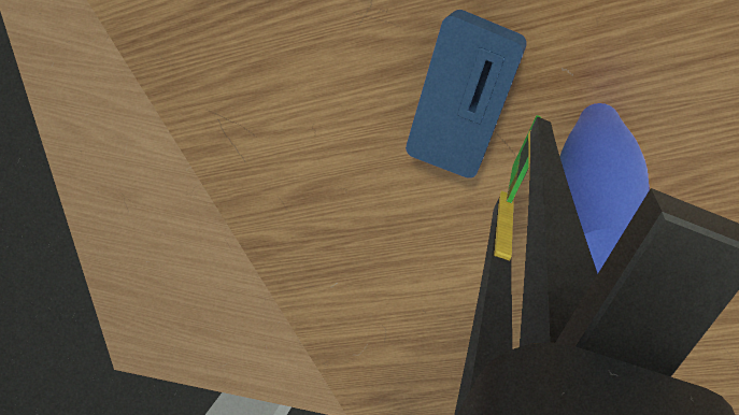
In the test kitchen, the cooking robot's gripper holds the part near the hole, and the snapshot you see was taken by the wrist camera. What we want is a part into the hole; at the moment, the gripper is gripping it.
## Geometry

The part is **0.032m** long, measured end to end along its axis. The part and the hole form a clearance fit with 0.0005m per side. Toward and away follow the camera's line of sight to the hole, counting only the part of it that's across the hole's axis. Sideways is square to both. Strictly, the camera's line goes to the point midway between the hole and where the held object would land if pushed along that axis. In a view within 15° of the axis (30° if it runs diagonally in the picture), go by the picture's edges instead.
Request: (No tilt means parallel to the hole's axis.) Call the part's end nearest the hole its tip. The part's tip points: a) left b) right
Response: a

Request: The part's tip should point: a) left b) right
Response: b

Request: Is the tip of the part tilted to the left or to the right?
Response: The tip is tilted to the left.

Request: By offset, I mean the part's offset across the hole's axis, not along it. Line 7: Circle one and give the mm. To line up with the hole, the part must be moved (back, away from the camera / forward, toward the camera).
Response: Forward, toward the camera, 3.8 mm

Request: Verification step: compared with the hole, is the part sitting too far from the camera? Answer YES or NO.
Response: YES

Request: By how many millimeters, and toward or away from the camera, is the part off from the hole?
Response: 3.8 mm away from the camera.

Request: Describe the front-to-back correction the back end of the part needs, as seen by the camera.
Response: Leaning away from the camera

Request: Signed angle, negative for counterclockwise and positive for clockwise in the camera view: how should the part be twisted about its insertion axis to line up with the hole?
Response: -3°

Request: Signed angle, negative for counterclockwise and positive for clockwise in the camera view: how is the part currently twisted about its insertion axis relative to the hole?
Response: 3°

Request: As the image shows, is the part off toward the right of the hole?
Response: Yes

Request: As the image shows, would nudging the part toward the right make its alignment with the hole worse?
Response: Yes

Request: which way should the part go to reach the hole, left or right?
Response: left
